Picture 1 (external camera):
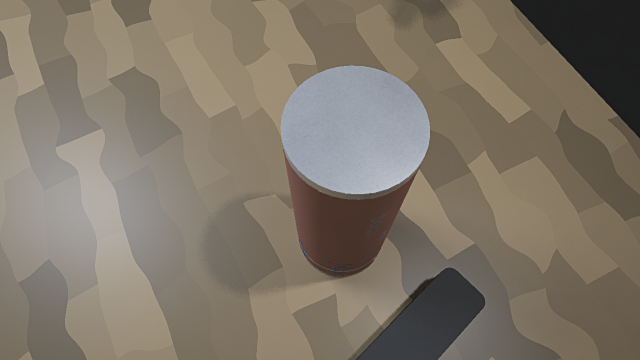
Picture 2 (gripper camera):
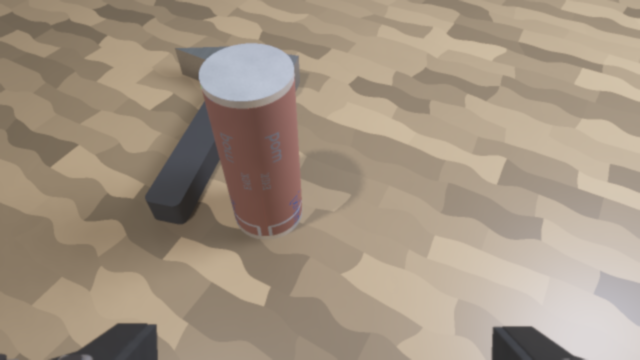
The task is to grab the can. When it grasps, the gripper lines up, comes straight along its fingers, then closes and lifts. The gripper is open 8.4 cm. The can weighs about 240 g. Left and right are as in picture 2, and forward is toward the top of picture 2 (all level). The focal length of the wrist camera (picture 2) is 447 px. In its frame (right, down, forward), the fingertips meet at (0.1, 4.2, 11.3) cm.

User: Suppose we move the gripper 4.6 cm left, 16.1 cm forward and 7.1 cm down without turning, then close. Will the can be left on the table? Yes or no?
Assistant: No
